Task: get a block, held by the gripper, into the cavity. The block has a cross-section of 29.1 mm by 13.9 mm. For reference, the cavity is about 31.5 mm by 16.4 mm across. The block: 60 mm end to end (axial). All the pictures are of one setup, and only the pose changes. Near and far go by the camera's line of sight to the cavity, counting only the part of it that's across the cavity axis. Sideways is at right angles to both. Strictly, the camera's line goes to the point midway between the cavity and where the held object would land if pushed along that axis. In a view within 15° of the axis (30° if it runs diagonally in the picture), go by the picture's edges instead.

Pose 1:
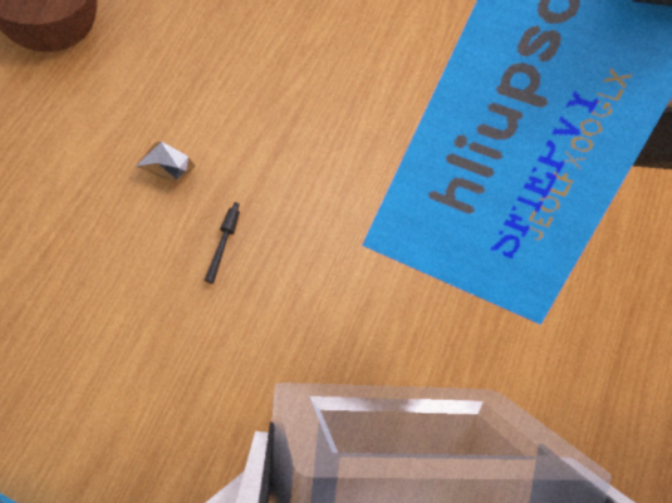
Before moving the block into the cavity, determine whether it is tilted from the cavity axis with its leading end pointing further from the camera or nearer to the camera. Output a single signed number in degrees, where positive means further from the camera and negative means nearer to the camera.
-7
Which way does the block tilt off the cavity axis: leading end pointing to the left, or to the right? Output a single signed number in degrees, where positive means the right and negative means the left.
-18
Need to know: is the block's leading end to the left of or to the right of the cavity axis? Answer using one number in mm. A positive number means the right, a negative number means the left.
0.8
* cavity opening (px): [418, 423]
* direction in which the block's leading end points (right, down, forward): [-0.39, 0.90, 0.20]
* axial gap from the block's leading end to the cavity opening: 24.9 mm

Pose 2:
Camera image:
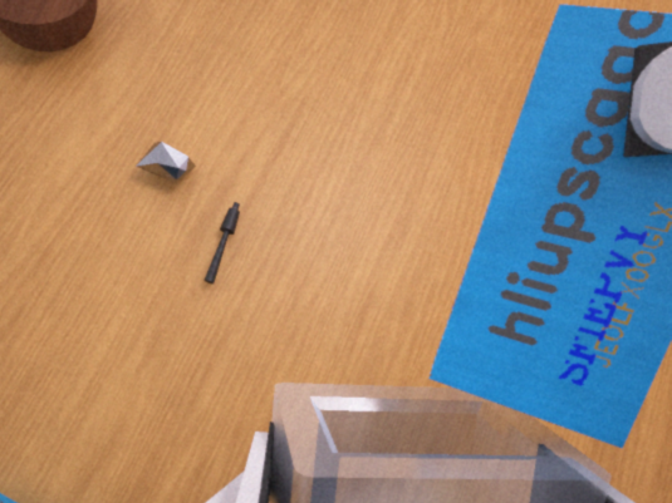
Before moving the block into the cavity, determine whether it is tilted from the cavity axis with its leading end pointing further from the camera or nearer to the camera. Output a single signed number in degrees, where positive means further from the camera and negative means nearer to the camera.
-5
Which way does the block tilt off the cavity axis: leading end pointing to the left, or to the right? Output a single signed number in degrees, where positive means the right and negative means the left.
-9
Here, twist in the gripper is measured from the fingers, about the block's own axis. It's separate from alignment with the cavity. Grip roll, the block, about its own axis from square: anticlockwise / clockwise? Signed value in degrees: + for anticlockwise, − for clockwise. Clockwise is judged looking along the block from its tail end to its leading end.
-11
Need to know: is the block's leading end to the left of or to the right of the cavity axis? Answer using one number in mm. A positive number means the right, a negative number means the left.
14.5
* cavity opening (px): [418, 423]
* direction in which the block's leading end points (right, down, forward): [-0.25, 0.95, 0.20]
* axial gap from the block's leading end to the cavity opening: 5.3 mm

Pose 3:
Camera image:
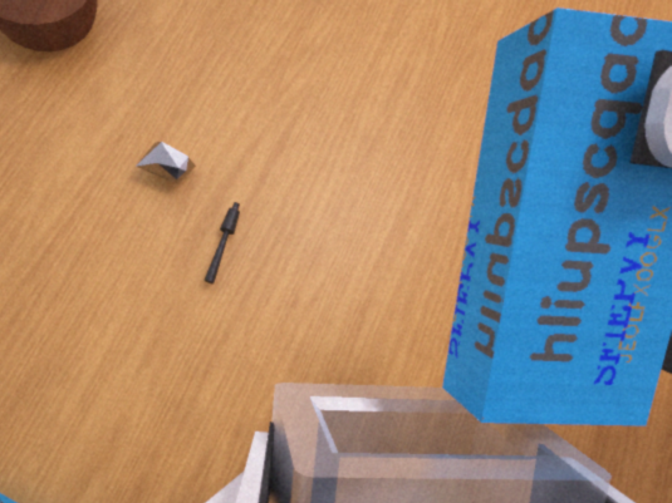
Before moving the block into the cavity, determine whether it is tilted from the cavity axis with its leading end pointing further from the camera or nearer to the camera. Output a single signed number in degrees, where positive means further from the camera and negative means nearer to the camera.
0
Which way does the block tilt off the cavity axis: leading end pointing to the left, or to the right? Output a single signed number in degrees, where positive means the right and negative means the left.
0
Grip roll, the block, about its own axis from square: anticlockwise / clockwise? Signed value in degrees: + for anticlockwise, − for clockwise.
-10
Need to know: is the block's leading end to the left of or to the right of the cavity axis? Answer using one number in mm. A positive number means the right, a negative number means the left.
18.2
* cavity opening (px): [418, 423]
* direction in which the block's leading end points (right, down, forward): [-0.07, 0.97, 0.22]
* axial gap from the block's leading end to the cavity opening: 3.9 mm

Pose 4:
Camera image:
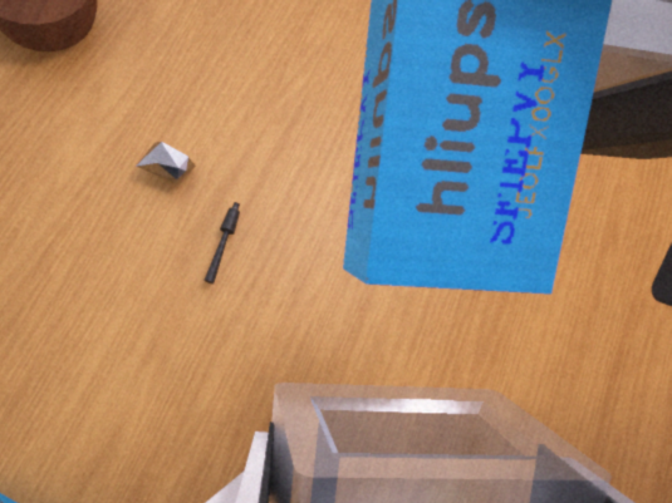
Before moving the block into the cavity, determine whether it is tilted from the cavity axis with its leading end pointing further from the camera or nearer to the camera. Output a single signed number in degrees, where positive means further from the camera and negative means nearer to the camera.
0
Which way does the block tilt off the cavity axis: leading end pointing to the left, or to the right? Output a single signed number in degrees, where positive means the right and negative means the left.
0
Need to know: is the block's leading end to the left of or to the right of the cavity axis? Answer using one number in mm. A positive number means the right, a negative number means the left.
0.0
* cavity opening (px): [418, 423]
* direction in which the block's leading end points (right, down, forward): [-0.07, 0.97, 0.22]
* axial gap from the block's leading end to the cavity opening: 25.4 mm

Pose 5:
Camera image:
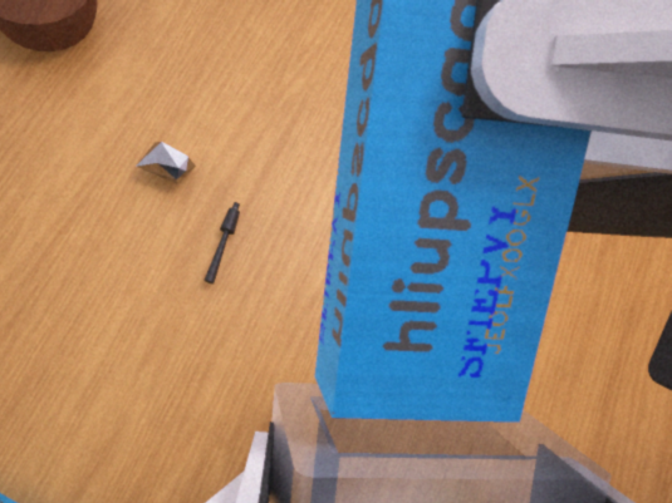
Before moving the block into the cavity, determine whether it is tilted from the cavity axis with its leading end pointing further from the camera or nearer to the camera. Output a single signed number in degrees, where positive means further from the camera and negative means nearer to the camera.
3
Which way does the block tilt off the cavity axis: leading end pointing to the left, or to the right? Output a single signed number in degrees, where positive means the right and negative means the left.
-1
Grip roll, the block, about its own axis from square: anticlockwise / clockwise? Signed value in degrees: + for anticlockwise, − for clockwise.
0
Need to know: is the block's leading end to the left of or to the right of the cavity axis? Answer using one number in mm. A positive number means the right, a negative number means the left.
-1.9
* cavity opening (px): [418, 423]
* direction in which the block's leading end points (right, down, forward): [-0.08, 0.96, 0.27]
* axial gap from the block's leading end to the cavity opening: 6.6 mm

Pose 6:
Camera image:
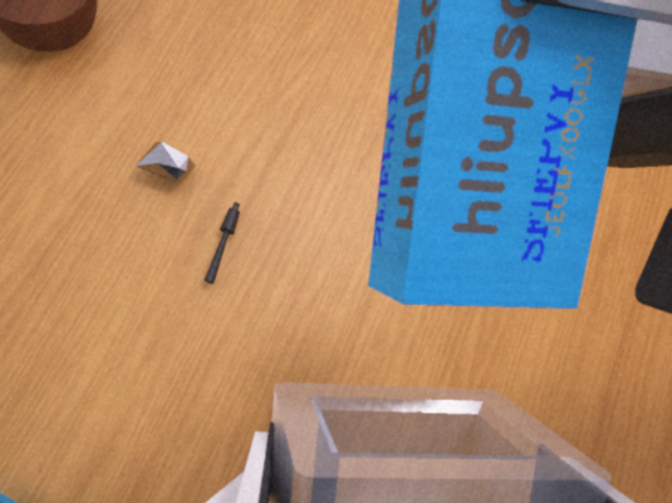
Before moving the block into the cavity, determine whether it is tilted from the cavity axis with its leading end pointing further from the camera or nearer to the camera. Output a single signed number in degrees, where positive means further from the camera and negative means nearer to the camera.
0
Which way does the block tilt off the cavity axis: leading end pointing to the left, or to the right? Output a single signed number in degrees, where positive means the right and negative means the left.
1
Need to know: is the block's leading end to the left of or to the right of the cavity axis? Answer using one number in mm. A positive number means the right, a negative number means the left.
4.5
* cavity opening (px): [418, 423]
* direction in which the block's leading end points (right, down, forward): [-0.06, 0.97, 0.21]
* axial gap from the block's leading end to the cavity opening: 23.1 mm

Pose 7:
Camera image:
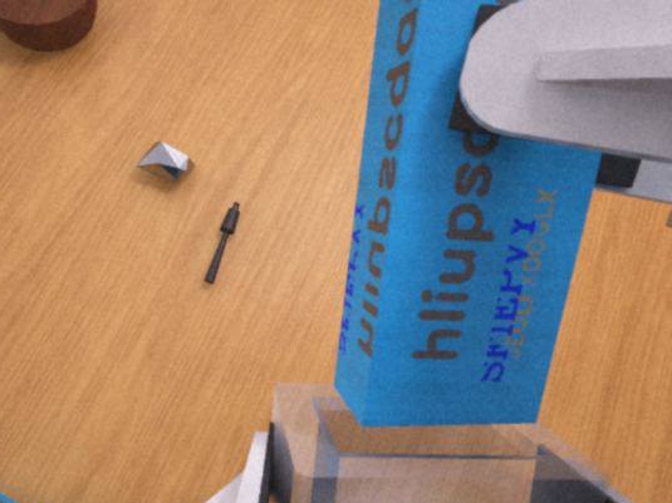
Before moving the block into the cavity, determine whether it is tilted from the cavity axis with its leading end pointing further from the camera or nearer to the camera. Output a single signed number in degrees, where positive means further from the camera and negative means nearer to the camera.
2
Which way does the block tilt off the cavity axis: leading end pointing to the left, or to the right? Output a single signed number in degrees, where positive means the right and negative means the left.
-1
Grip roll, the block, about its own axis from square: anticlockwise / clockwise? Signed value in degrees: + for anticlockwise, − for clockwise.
28
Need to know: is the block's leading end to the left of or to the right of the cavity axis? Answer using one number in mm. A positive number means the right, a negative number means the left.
1.3
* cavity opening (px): [418, 423]
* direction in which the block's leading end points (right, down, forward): [-0.08, 0.96, 0.25]
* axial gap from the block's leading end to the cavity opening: 5.1 mm

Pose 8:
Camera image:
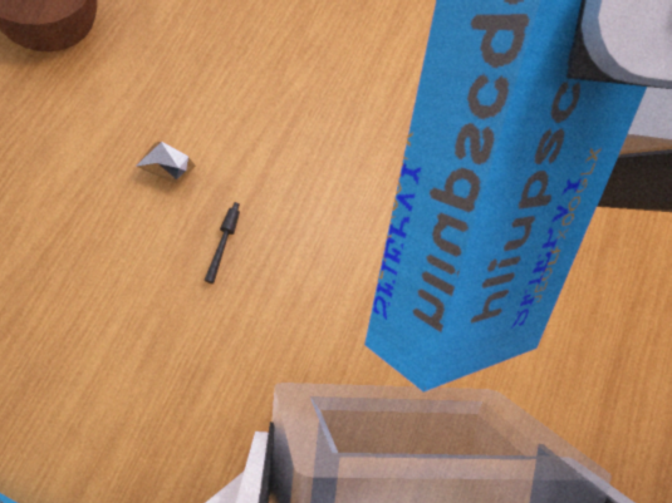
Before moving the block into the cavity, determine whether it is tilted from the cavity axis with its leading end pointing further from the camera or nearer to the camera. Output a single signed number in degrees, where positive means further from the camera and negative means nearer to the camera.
15
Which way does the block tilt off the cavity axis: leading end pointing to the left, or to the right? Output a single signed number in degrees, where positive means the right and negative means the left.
-6
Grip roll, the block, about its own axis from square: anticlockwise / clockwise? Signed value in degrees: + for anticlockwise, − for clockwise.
26
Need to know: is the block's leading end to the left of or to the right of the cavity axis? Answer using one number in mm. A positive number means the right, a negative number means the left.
3.6
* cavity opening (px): [418, 423]
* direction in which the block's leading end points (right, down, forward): [-0.08, 0.88, 0.48]
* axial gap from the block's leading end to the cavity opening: 13.0 mm
